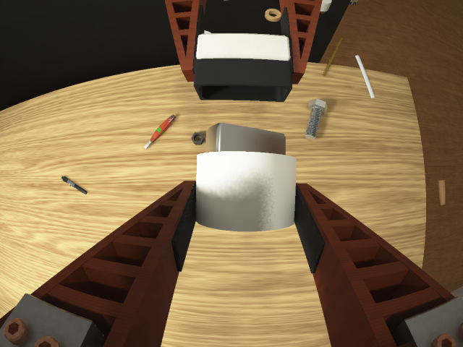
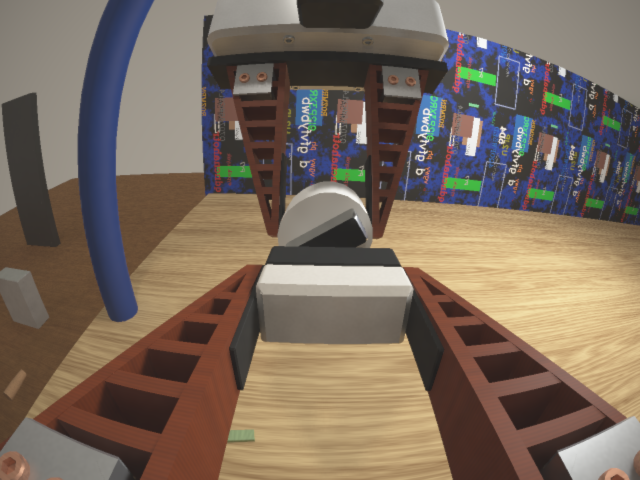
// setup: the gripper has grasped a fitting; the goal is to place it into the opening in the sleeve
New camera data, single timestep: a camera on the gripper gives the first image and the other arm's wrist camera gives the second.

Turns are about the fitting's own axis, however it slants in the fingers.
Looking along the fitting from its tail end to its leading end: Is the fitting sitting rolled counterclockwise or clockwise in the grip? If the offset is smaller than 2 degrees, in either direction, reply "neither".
clockwise
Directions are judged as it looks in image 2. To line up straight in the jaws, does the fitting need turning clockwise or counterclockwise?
clockwise
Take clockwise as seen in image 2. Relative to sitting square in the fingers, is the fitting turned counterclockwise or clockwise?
counterclockwise
